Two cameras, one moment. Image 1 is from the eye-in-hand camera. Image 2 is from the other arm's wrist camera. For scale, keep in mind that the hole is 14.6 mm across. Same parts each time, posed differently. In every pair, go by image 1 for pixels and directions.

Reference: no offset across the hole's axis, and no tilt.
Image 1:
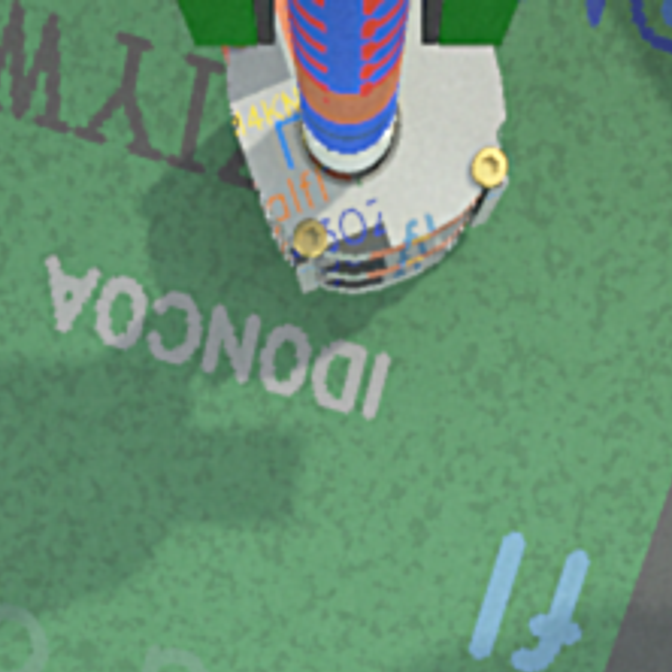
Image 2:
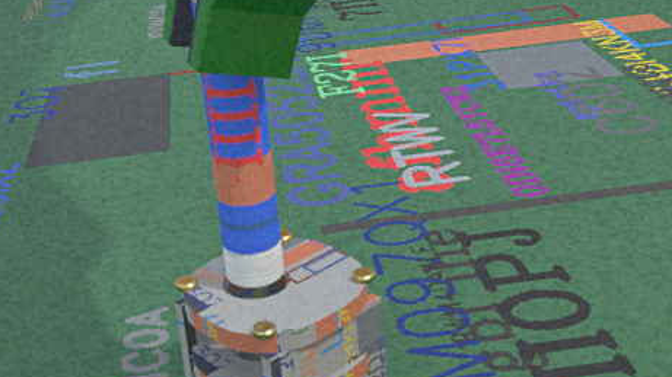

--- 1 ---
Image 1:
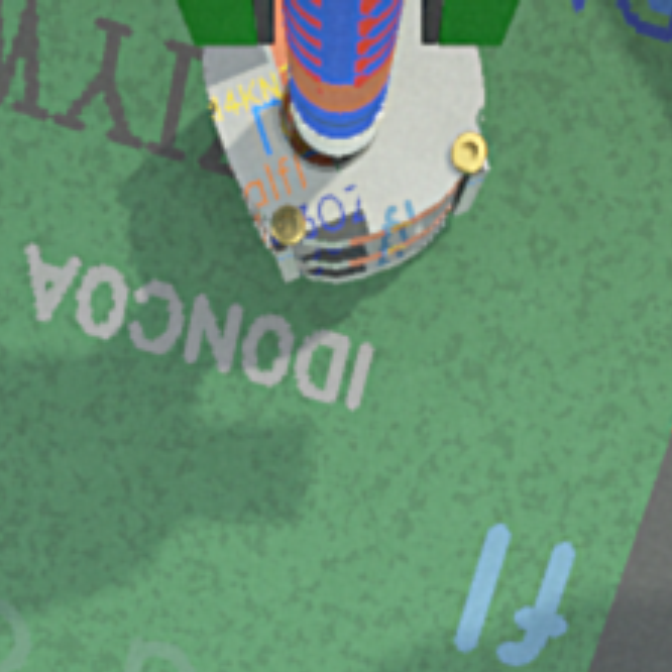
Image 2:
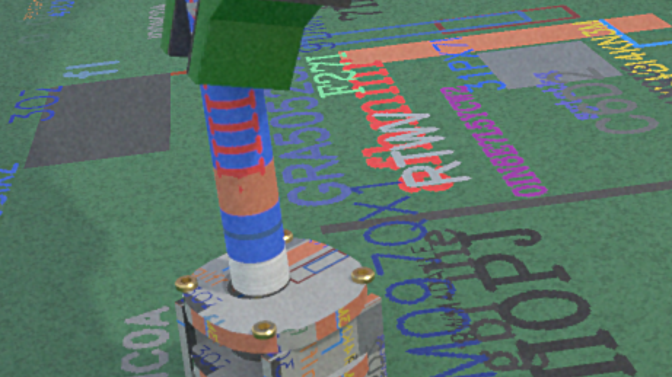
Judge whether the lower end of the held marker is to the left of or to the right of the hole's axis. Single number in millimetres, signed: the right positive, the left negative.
1.8

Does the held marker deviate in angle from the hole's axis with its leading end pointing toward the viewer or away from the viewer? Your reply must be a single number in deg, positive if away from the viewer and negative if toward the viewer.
2

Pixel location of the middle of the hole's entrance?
[326, 111]

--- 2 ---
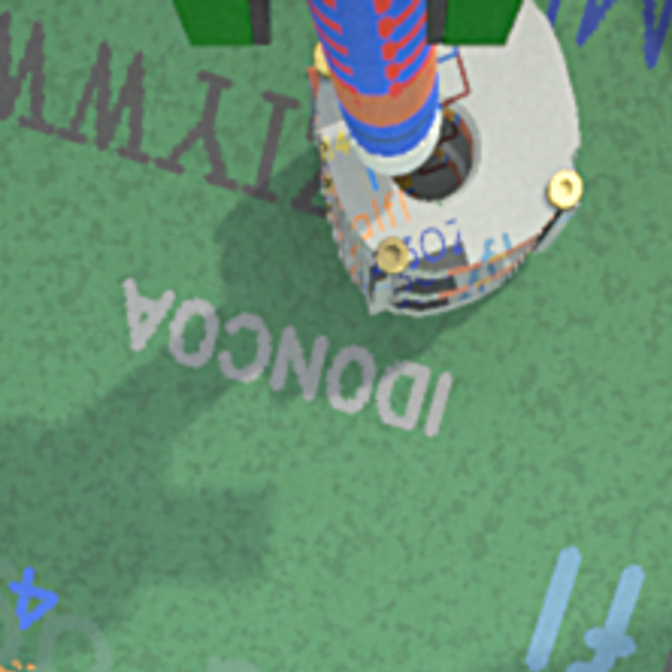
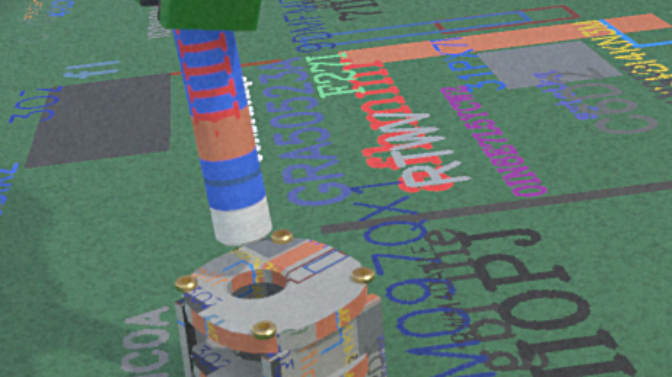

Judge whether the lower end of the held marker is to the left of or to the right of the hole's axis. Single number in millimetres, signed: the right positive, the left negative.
-6.3

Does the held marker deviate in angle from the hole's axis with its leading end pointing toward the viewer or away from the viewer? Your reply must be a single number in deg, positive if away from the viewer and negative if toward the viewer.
4

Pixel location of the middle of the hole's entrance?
[430, 150]

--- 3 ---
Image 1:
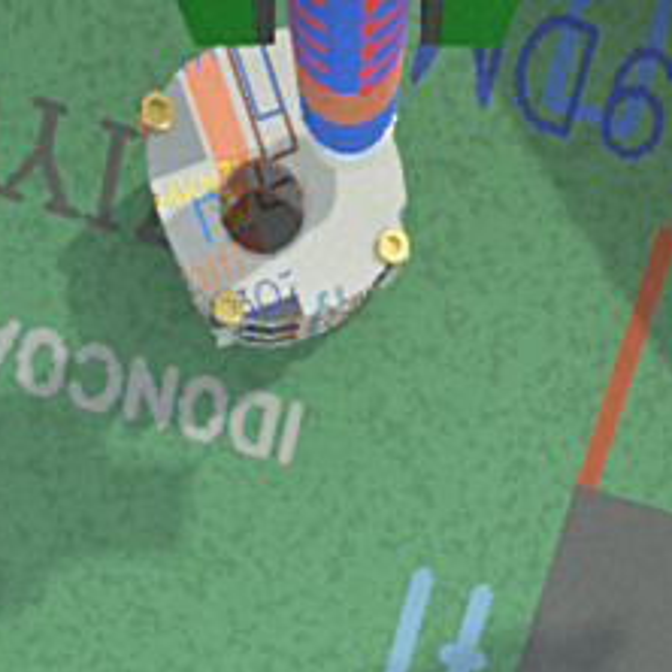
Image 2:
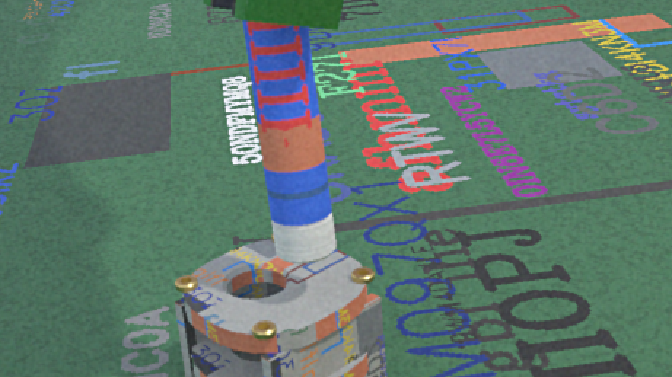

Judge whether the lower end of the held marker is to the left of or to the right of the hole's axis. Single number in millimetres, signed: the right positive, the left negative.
13.3

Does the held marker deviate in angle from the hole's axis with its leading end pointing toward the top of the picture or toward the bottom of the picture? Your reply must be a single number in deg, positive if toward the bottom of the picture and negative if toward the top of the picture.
0

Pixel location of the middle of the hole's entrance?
[261, 204]

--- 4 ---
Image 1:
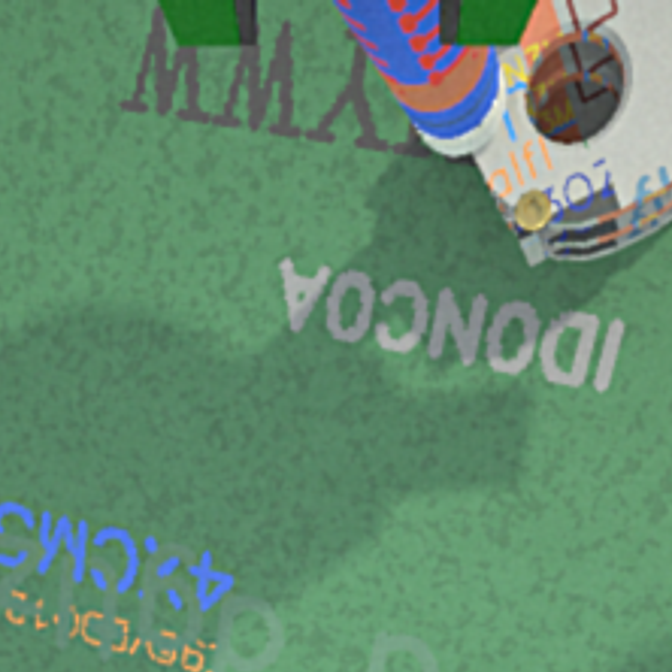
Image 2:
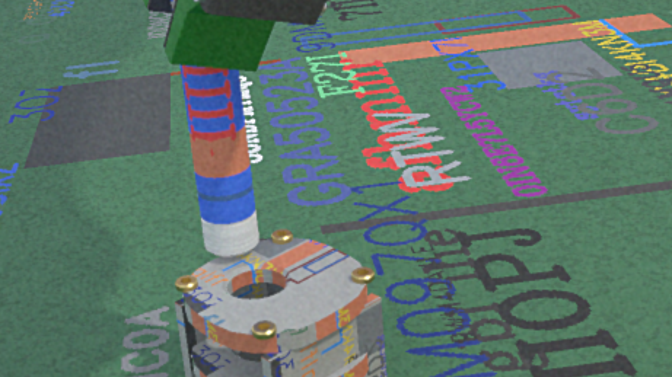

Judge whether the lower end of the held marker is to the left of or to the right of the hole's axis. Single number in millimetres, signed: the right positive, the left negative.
-16.1

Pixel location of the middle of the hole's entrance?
[573, 86]
